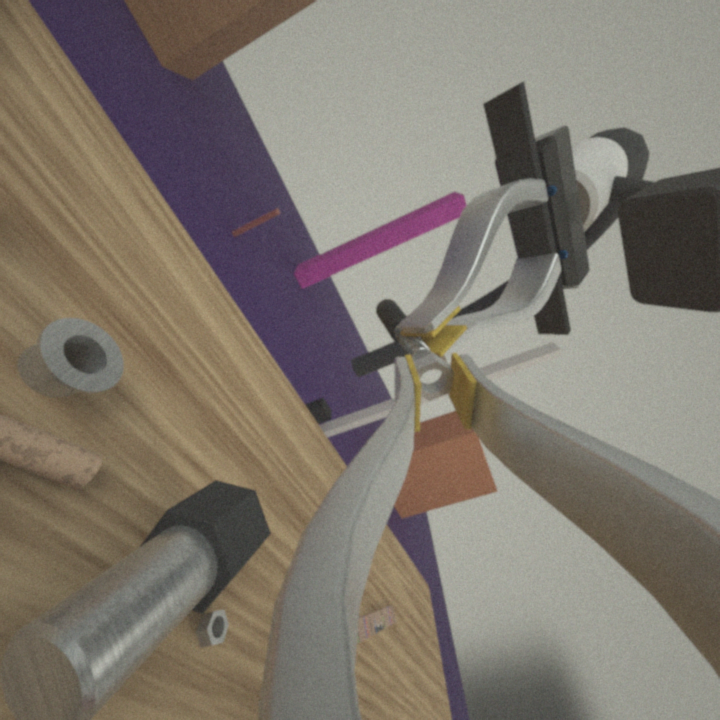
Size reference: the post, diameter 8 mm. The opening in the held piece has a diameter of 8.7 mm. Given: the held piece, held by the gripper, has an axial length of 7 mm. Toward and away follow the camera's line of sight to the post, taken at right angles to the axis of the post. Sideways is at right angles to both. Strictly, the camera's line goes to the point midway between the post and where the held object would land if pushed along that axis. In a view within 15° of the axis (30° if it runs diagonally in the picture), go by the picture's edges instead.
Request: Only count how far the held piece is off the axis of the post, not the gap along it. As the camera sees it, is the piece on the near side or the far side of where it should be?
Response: the far side
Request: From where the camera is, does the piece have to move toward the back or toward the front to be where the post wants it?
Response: front
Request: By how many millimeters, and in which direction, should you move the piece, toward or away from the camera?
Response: 1.3 mm toward the camera
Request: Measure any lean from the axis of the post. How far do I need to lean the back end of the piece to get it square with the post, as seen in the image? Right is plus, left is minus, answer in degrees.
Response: 6°
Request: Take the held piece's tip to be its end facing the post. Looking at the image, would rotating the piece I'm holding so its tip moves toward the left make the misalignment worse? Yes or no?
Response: No
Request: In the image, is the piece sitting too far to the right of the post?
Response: No
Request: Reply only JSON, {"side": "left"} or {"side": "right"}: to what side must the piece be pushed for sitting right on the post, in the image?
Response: {"side": "right"}
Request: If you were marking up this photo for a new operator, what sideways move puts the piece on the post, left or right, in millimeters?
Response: Right, 1.1 mm
